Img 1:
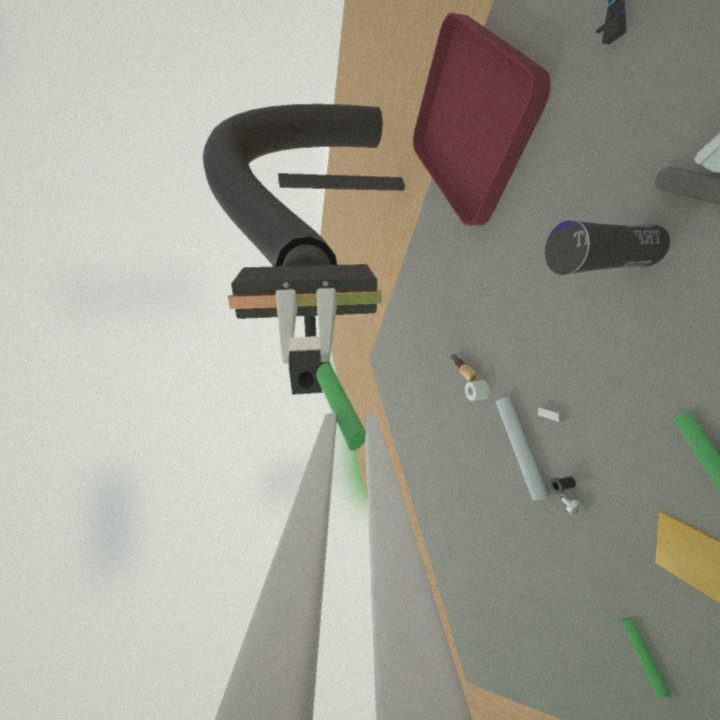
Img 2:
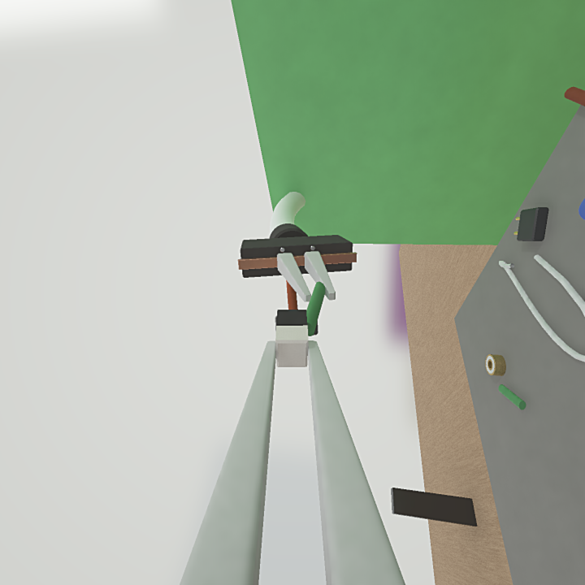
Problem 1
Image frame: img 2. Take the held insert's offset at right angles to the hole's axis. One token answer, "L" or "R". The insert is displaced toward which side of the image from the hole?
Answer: R

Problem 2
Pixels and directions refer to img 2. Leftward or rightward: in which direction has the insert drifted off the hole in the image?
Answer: Rightward

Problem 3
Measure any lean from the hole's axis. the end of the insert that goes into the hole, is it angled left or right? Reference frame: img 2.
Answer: left

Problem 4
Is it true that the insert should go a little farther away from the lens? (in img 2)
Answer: No

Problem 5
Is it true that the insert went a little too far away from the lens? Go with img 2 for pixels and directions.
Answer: Yes

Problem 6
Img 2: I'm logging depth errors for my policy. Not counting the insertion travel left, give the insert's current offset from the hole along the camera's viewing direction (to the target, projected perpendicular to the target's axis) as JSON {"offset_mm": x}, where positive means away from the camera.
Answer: {"offset_mm": 7}

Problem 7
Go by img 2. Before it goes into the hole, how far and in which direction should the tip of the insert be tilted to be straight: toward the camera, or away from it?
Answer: 4° away from the camera

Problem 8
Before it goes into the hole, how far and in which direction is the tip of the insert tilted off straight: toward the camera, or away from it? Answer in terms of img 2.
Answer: 4° toward the camera
